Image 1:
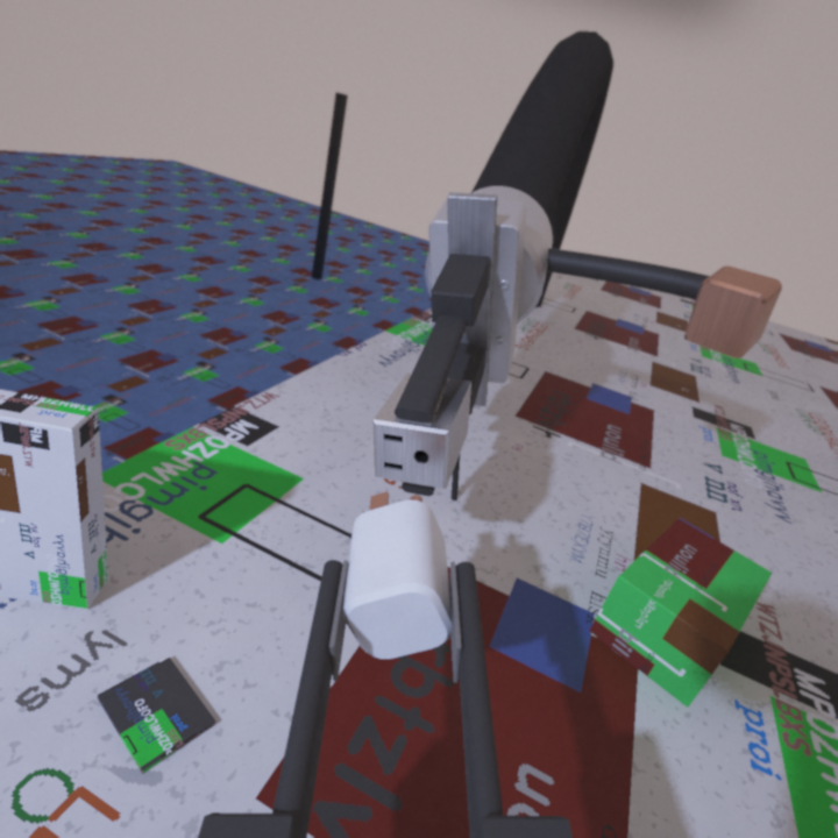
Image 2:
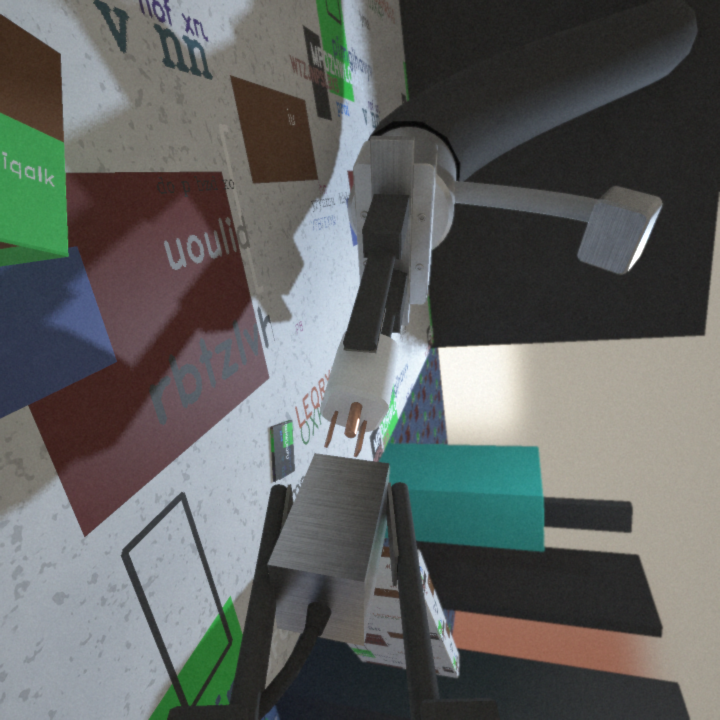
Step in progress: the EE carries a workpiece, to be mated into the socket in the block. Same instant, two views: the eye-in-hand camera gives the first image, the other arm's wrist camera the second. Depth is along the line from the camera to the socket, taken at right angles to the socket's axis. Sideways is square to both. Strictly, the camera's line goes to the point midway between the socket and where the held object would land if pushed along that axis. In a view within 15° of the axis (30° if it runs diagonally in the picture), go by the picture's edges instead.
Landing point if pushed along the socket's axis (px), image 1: [415, 472]
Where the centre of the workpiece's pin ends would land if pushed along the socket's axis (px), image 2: [333, 479]
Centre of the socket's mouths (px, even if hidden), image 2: [354, 489]
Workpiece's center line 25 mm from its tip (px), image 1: [399, 554]
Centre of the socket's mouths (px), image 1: [406, 454]
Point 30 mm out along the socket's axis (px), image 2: [369, 437]
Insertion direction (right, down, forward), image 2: [-0.20, 0.49, -0.85]
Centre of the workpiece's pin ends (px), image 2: [345, 442]
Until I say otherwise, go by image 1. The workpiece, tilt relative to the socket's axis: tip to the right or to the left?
Left
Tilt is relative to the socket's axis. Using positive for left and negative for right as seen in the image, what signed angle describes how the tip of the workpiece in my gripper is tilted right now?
15.6°
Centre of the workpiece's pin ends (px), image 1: [400, 504]
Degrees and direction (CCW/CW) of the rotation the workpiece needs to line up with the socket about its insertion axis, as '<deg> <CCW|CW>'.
20.3 CW
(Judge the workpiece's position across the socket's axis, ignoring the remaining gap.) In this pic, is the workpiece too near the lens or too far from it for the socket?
Too far
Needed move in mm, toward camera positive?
5.6 mm
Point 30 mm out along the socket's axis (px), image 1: [380, 501]
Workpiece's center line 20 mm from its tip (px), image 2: [355, 403]
